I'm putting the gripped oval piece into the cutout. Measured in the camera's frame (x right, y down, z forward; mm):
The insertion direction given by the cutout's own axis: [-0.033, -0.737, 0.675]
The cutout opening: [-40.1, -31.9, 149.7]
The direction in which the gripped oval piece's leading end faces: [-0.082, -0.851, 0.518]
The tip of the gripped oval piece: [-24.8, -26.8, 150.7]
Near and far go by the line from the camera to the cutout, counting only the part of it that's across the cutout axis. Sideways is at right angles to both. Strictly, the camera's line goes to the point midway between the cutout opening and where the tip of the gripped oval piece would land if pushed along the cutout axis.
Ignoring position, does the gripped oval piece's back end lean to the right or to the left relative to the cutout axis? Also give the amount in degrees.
right, 6°

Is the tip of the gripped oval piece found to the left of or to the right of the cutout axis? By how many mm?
right, 16 mm

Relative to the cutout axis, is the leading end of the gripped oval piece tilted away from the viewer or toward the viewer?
toward
